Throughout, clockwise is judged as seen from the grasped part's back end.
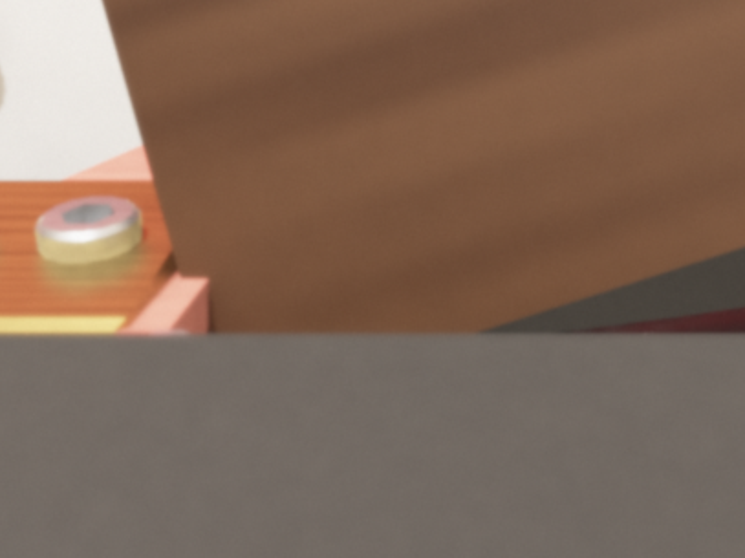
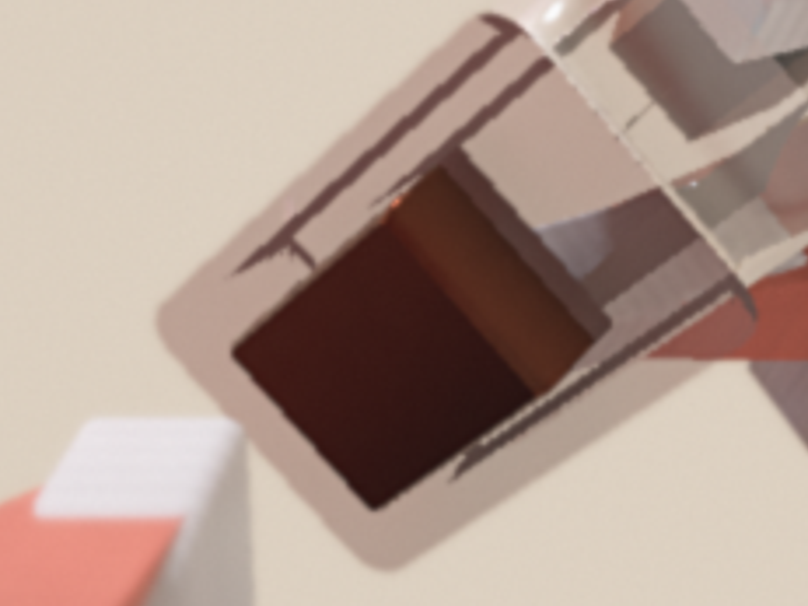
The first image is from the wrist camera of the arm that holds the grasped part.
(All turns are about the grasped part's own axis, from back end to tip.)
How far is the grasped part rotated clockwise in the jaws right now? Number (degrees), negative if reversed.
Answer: -17.6
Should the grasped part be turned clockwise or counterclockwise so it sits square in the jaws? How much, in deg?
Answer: clockwise, 17.6 deg
